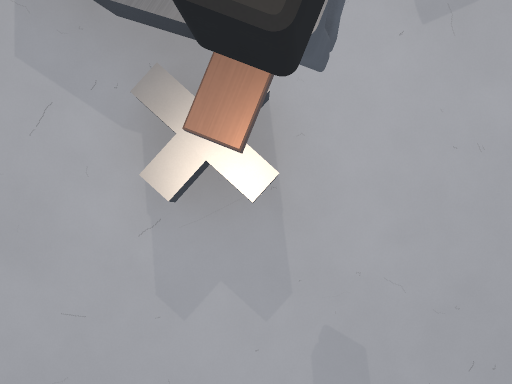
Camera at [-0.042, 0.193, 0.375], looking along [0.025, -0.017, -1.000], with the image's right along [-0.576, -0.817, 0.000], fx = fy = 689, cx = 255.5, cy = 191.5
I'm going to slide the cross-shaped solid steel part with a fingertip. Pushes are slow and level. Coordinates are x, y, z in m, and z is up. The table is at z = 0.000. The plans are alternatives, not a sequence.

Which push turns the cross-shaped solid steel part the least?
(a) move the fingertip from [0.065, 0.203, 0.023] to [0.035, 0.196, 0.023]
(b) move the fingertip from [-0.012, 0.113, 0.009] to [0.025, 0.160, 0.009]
(a)
